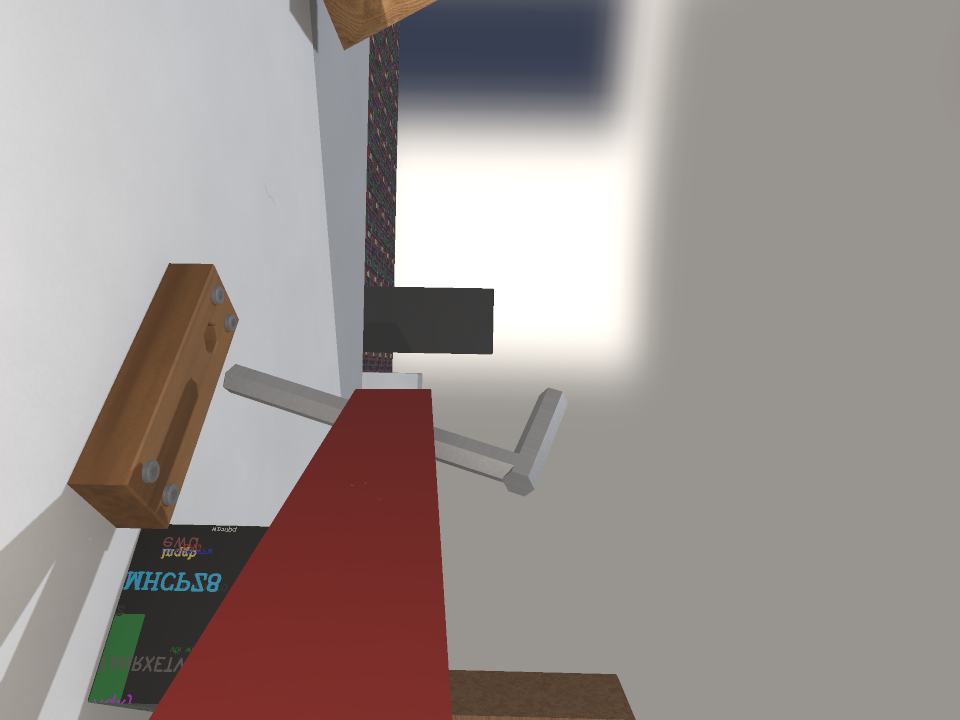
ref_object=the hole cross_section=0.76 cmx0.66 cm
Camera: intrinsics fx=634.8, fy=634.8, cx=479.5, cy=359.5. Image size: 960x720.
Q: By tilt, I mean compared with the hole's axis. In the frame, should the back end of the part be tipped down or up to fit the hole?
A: up
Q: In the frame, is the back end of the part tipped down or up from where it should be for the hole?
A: down
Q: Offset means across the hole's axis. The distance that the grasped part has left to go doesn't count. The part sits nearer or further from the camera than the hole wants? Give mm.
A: Nearer, 7.2 mm.
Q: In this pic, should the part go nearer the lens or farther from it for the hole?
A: Farther
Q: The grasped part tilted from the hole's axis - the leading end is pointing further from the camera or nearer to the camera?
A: Further
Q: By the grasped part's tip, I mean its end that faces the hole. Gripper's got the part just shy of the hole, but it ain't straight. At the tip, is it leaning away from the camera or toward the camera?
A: Away
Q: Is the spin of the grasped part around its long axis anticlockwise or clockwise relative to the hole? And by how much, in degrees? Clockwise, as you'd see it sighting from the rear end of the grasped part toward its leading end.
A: 15° clockwise
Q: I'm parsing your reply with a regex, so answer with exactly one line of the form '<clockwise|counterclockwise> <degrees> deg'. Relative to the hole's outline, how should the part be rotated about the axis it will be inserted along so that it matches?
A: counterclockwise 15 deg
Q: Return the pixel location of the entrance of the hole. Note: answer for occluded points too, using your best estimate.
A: (211,338)
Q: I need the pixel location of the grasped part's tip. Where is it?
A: (231,377)
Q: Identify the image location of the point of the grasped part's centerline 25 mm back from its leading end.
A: (328,409)
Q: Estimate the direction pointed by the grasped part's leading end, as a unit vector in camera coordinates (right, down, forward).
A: [-0.94, -0.27, 0.22]
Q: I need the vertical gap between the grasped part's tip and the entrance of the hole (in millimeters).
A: 7.9
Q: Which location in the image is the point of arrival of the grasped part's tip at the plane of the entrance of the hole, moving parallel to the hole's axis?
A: (197,377)
